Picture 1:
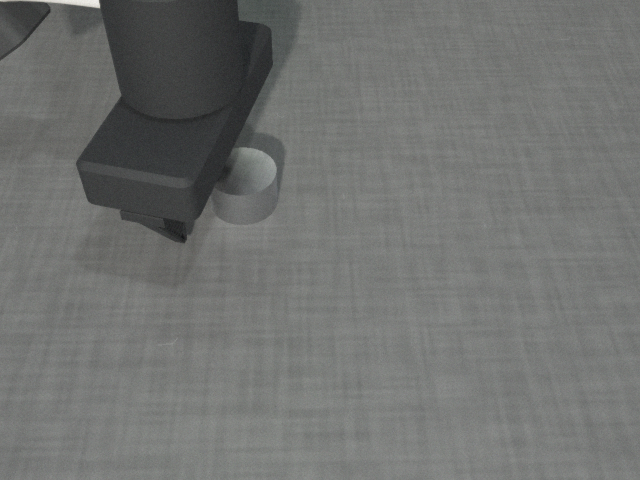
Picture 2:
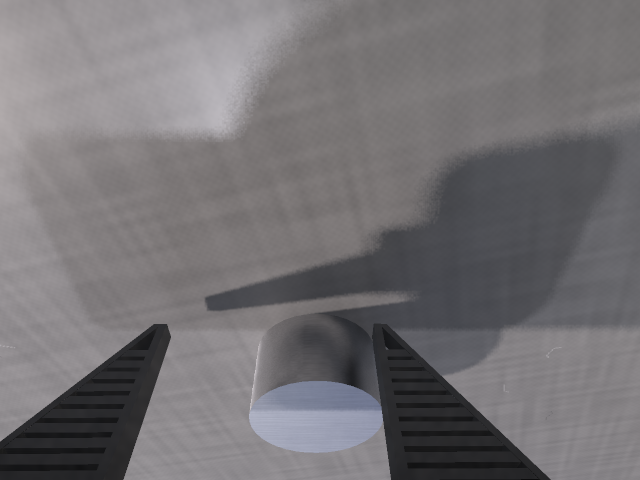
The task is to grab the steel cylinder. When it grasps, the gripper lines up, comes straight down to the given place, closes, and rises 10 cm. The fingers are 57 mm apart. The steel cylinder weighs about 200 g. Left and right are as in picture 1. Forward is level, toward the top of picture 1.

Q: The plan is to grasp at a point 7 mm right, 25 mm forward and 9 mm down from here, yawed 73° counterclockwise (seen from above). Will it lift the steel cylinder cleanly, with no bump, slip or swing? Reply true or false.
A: false
